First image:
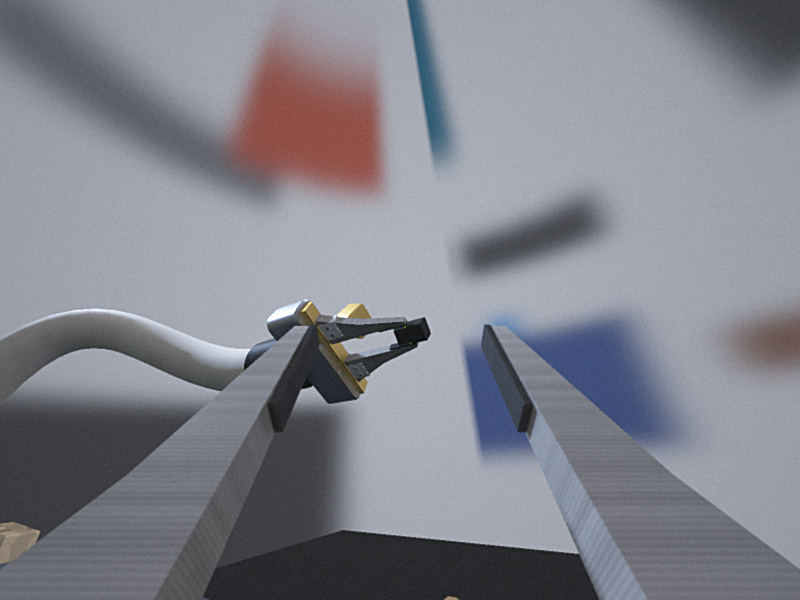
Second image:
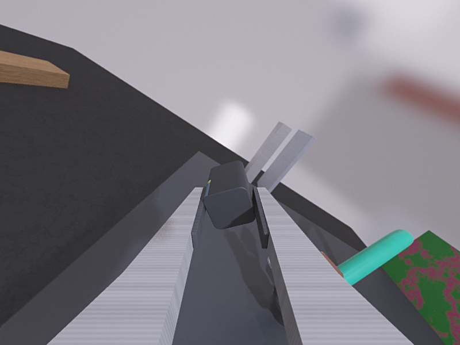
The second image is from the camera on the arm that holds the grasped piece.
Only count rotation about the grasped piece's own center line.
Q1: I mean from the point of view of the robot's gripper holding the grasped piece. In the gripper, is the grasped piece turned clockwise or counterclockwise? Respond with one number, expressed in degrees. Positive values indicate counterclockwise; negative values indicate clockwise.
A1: 17.3
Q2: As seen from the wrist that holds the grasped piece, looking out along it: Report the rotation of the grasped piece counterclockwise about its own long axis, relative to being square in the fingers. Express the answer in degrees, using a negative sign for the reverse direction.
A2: 17.3
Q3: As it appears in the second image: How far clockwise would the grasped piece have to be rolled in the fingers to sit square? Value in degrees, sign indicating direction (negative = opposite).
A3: 17.3
